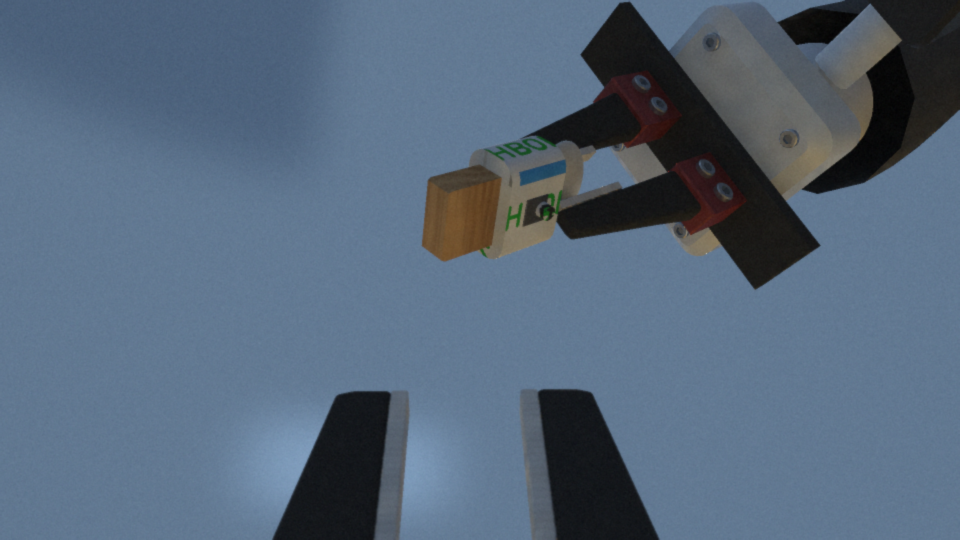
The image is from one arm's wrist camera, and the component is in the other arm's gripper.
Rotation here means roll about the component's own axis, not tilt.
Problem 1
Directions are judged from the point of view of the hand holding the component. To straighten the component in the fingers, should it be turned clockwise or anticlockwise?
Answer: Anticlockwise

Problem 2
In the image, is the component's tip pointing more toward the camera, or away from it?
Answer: Toward

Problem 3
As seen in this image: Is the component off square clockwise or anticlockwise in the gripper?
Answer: Anticlockwise

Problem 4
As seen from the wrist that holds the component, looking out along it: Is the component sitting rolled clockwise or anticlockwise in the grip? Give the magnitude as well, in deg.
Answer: 29.3 degrees clockwise

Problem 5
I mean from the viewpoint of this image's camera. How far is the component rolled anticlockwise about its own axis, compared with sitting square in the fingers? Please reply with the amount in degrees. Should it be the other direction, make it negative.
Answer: 29.3
